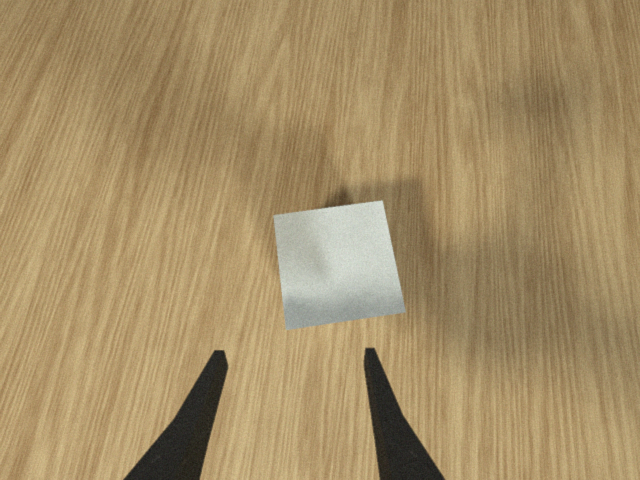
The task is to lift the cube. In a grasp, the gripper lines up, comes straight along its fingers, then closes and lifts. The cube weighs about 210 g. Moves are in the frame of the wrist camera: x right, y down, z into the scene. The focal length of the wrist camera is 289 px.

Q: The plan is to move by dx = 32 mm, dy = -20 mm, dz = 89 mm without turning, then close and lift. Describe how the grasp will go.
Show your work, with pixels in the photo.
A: Open fingertips: (312, 277) and (390, 276)
Their height above the table: 10 mm
Way in: a finger hits the cube at (304, 325).
Answer: A finger hits the cube on the way in.

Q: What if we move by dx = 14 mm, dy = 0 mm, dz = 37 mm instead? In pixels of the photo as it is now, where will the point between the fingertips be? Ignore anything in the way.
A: (327, 328)

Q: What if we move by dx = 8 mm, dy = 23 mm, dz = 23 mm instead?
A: (316, 384)

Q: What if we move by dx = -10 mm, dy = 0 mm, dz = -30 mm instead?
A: (253, 398)
